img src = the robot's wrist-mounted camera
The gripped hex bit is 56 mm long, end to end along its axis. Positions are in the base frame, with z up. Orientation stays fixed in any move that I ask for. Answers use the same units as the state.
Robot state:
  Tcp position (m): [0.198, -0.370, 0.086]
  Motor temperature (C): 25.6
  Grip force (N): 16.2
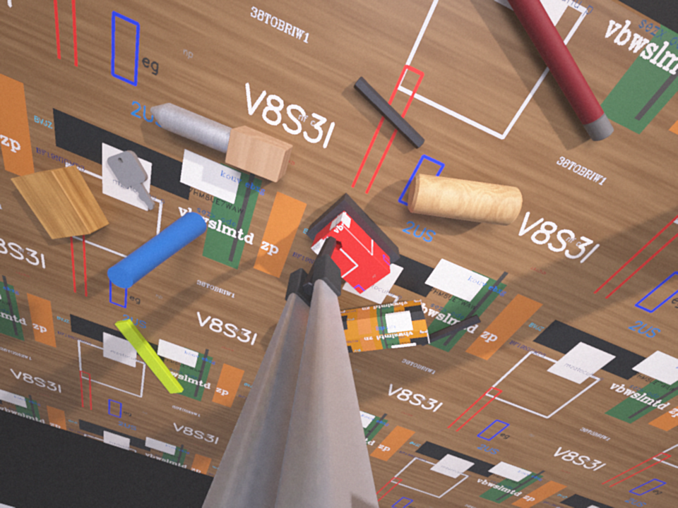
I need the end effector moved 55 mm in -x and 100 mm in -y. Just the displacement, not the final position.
[-0.055, -0.100, 0.000]
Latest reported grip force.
16.2 N
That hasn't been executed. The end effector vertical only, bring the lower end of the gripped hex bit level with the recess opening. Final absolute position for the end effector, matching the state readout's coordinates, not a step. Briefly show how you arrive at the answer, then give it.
Now at [0.198, -0.370, 0.086]
Move by [0.000, 0.000, -0.007]
x: 0.198 + 0.000 = 0.198
y: -0.370 + 0.000 = -0.370
z: 0.086 - 0.007 = 0.079
Final answer: [0.198, -0.370, 0.079]
